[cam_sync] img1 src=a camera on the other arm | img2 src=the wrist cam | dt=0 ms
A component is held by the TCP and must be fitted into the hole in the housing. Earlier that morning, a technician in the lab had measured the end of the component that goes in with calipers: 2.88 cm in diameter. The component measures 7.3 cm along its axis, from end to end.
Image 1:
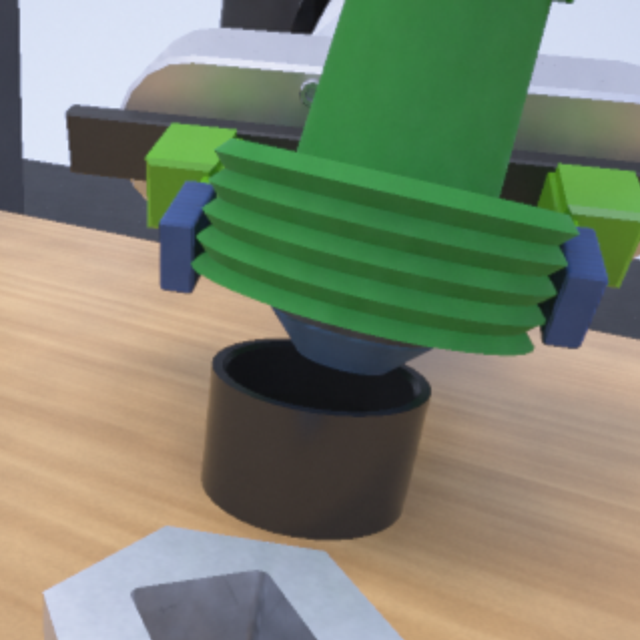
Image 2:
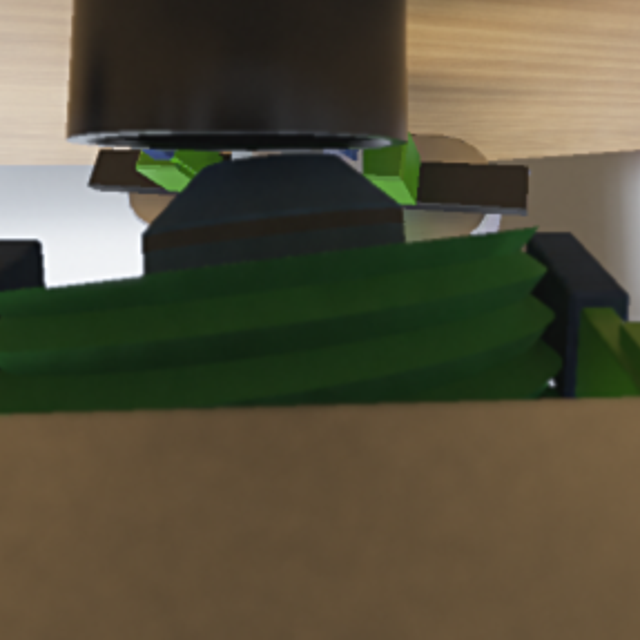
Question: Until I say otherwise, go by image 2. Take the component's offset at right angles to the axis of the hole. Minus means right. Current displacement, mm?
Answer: -2.9 mm
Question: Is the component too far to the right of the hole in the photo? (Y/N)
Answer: Y
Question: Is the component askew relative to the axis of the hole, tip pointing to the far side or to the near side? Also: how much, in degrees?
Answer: far side, 6°
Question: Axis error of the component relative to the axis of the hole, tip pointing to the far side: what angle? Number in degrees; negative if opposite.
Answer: 6
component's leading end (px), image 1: [341, 359]
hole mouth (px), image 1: [320, 372]
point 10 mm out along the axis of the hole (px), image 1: [329, 316]
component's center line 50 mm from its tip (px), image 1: [436, 36]
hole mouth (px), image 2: [246, 143]
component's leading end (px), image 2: [271, 164]
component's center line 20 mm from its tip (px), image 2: [286, 345]
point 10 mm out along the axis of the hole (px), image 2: [244, 229]
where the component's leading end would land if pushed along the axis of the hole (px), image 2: [271, 143]
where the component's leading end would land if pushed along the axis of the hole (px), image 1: [339, 372]
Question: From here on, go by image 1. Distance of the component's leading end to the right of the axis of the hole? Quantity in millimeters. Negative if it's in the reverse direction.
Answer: 3.2
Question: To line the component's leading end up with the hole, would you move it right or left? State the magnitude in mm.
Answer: left, 3.2 mm
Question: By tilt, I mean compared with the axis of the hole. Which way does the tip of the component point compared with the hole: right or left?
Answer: Left
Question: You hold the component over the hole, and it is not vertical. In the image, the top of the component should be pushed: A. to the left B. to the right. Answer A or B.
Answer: A
